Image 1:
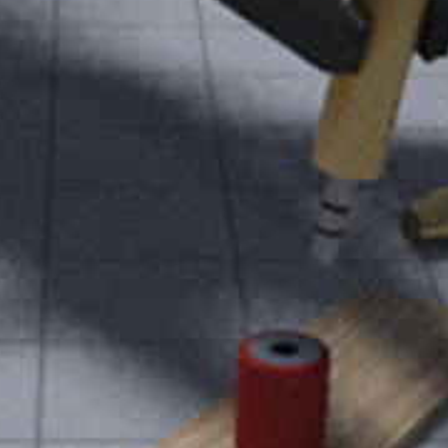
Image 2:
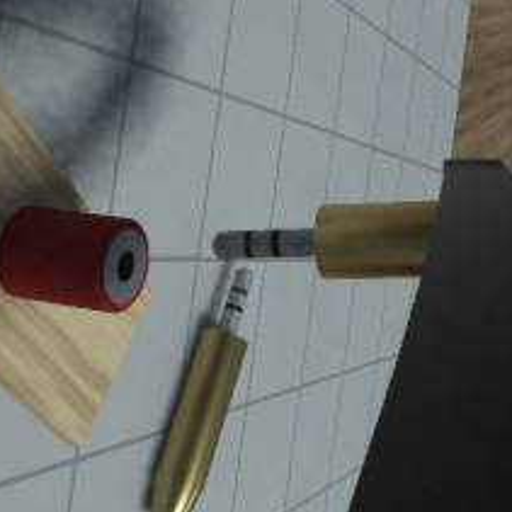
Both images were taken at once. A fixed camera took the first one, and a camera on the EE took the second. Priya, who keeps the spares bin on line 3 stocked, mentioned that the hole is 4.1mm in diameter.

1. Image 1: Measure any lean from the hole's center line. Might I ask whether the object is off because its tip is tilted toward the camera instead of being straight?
No

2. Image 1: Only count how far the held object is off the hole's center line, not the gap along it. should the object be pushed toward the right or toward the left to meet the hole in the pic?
toward the left

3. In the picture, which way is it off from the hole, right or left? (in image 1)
right

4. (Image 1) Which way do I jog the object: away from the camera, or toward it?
toward

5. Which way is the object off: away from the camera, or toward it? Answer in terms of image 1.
away

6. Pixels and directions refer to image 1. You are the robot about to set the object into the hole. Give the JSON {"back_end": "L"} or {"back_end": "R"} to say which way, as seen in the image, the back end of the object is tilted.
{"back_end": "R"}

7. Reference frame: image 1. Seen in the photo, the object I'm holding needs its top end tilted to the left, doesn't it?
Yes
